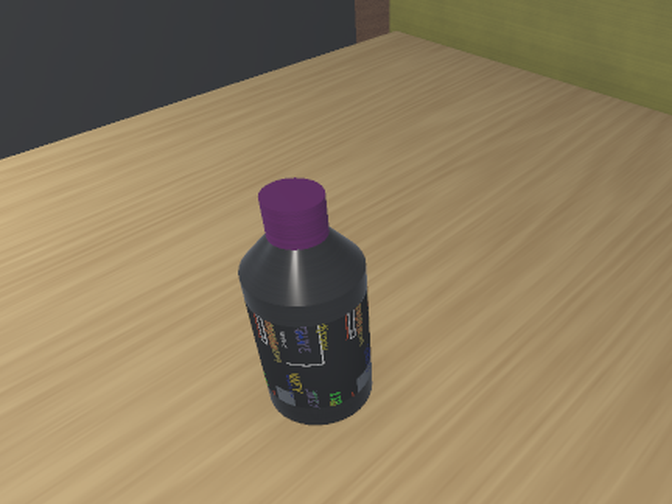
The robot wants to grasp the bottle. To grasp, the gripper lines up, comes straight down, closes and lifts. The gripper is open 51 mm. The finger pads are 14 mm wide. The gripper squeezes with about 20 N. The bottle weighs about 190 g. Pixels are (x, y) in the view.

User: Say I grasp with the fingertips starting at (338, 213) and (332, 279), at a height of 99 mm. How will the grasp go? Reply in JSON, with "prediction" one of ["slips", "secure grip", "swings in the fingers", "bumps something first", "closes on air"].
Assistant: {"prediction": "slips"}
